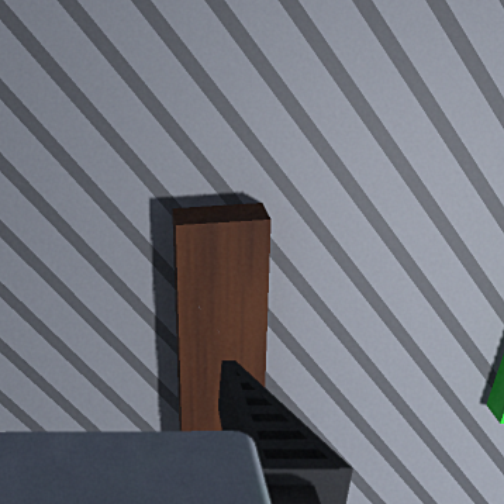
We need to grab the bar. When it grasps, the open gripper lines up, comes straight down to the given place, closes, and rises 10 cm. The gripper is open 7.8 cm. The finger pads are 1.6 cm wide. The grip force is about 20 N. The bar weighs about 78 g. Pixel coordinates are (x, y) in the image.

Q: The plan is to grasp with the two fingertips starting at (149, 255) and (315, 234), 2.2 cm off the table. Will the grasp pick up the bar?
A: No.
